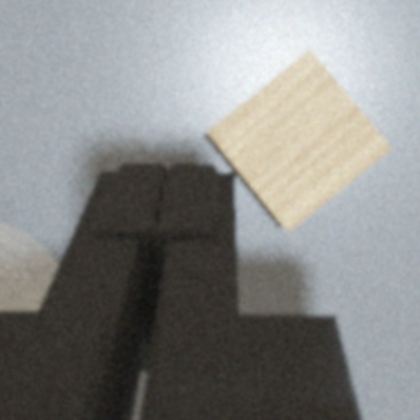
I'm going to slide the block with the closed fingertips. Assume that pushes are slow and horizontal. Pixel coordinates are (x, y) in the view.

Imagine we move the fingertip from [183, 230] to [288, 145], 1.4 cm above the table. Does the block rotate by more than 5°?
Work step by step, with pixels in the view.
In the view, it goes mostly right.
The center of mass is at [296, 139].
The push's line passes through the center of mass.
Pushing right, through the center of mass, slides it with almost no turn.
Answer: No.
